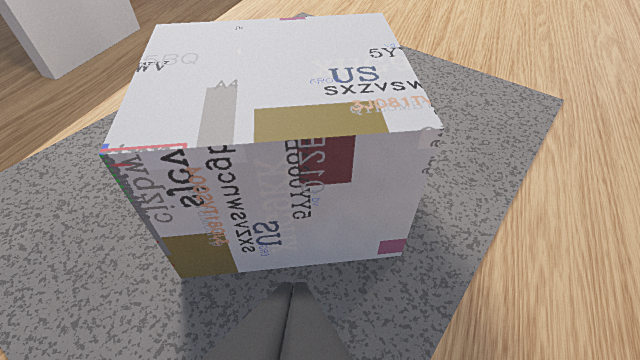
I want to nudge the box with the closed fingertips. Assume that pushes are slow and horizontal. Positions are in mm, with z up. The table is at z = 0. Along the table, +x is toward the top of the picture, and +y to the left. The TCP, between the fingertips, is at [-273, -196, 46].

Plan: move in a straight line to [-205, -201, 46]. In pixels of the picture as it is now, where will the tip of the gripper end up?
[310, 167]

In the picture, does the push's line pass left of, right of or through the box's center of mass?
Right of it

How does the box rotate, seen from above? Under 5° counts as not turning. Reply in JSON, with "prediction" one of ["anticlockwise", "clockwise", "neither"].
{"prediction": "anticlockwise"}
